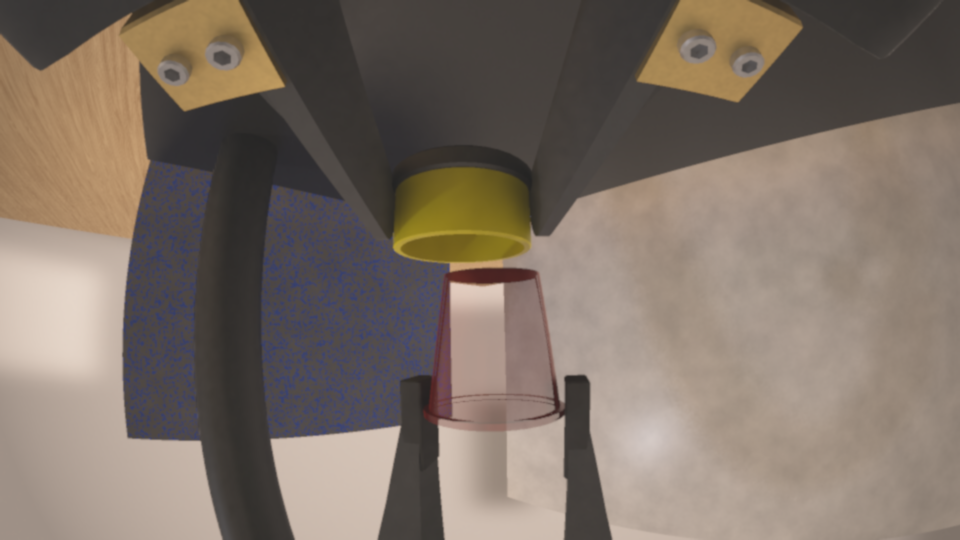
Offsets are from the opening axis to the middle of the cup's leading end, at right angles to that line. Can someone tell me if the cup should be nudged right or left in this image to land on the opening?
It should be nudged left.
